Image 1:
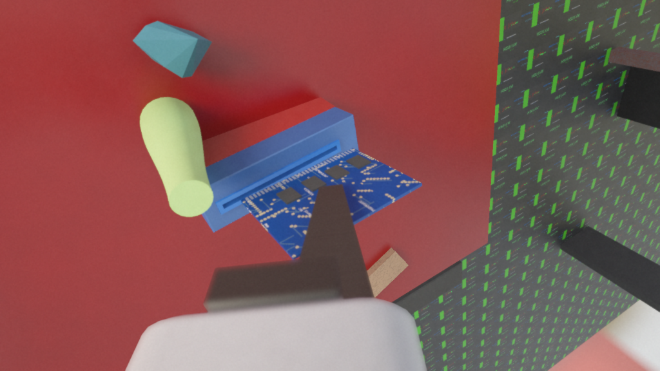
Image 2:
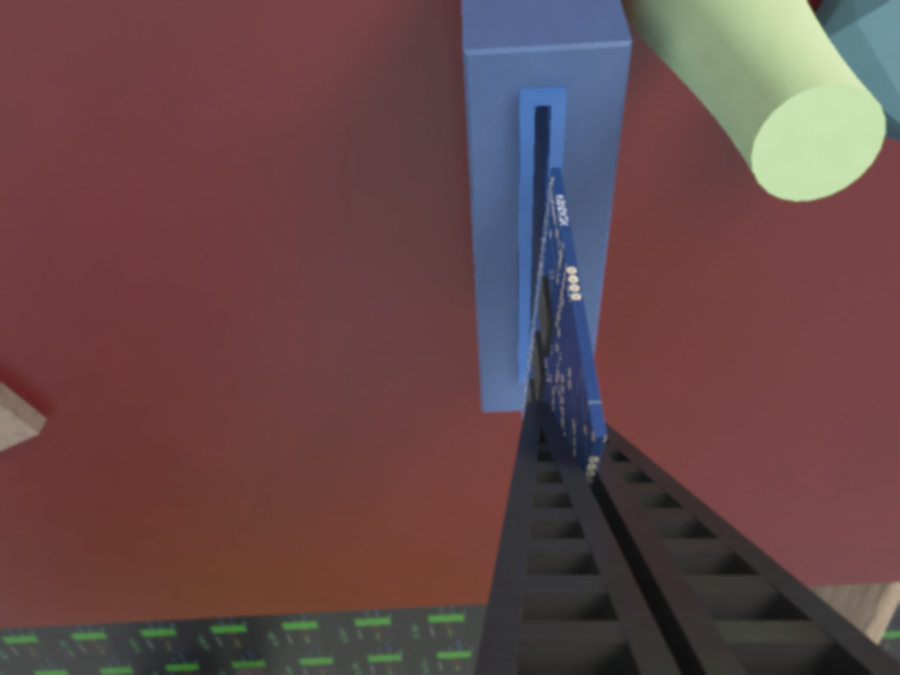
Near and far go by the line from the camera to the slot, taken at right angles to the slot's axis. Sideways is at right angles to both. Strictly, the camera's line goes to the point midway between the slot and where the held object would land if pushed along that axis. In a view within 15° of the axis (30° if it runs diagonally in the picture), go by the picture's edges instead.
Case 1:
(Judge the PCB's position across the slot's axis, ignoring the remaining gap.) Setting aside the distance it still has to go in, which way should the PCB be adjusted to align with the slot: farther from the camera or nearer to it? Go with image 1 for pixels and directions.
Nearer

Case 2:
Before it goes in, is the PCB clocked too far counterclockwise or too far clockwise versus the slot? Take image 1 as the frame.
clockwise

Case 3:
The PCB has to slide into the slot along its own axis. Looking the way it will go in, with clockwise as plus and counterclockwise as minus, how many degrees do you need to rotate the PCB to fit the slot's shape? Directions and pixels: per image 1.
-3.5°

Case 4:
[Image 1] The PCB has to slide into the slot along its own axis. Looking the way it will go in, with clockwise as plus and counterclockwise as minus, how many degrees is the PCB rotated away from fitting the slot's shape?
+3.5°

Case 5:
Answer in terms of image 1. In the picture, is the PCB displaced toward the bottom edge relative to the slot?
No

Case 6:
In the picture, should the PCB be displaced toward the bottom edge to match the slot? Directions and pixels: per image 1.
Yes
